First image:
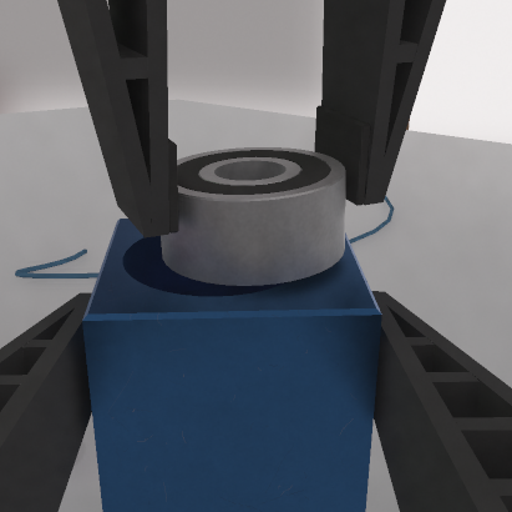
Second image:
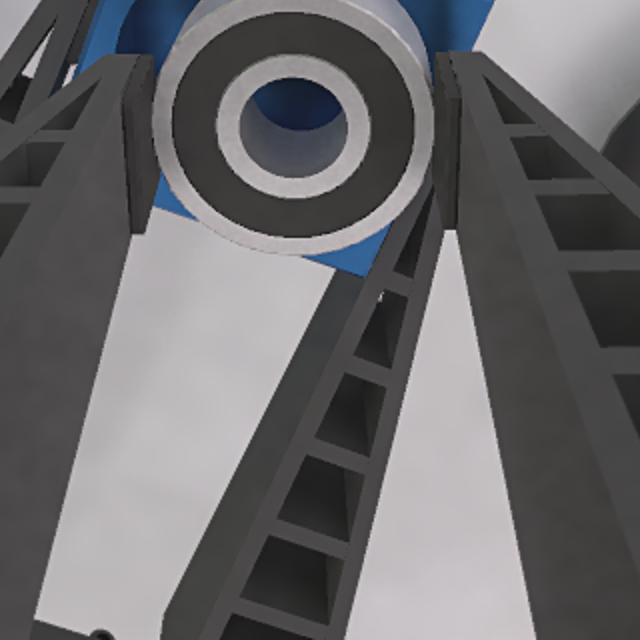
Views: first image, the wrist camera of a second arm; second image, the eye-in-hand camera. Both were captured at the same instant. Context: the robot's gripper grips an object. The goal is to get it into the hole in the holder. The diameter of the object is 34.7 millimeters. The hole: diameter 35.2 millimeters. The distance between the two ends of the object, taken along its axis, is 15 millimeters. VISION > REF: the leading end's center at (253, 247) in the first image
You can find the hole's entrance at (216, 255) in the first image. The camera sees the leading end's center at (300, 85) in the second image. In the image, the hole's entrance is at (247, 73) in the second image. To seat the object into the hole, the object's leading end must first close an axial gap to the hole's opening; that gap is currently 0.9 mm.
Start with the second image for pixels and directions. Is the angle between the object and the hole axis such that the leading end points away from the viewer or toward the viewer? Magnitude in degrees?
away, 1.4°

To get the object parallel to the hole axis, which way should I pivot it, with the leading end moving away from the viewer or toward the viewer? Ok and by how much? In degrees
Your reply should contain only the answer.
toward, 1.4°

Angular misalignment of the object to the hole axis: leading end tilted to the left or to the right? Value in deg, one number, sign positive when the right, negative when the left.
2.0

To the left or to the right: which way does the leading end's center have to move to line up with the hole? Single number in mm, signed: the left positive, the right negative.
7.2
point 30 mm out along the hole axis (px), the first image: (212, 95)
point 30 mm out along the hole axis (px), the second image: (228, 172)
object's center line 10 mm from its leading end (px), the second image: (296, 112)
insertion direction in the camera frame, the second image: [-0.04, -0.33, 0.94]
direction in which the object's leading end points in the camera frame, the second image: [-0.01, -0.31, 0.95]
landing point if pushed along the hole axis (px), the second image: (300, 82)
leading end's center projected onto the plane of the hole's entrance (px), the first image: (253, 252)

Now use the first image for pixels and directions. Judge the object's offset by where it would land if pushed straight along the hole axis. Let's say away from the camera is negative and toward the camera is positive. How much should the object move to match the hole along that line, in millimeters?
+1.5 mm
